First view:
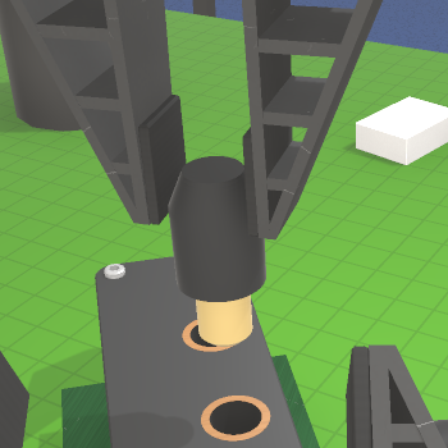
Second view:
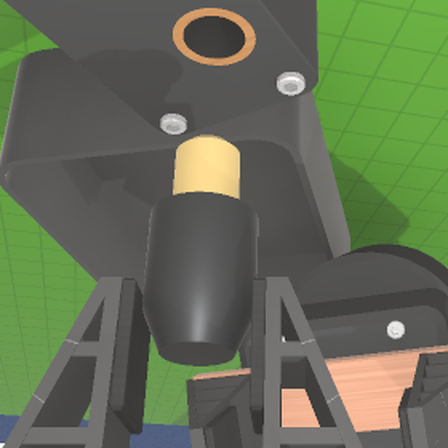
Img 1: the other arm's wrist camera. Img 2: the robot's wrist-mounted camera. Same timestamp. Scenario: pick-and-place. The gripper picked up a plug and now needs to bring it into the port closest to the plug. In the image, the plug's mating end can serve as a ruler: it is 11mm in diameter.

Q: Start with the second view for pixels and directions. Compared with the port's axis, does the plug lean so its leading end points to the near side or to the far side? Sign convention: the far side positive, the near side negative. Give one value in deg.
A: 0
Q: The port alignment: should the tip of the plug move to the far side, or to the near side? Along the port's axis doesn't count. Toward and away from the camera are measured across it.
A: near side
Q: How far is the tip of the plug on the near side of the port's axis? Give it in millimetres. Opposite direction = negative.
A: -2
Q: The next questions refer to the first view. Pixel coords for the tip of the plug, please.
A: (226, 335)
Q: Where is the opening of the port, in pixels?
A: (235, 417)
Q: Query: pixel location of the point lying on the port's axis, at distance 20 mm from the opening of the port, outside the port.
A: (229, 343)
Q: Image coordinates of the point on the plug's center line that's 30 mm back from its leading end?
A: (215, 204)
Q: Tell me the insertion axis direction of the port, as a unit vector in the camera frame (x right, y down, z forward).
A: [0.03, 0.83, 0.56]
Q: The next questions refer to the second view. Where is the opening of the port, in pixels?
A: (214, 37)
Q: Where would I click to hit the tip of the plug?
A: (208, 147)
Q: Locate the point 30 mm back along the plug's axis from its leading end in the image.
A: (199, 309)
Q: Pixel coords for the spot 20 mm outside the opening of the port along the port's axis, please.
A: (209, 127)
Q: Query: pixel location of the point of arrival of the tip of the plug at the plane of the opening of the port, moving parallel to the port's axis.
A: (214, 43)
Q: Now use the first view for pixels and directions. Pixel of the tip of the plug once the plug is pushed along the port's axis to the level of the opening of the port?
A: (233, 422)
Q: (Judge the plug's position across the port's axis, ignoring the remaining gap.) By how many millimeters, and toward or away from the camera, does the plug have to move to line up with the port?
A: 1 mm away from the camera.
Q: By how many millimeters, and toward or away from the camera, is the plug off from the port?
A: 1 mm toward the camera.
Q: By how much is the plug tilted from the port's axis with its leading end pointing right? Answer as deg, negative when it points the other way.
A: 0
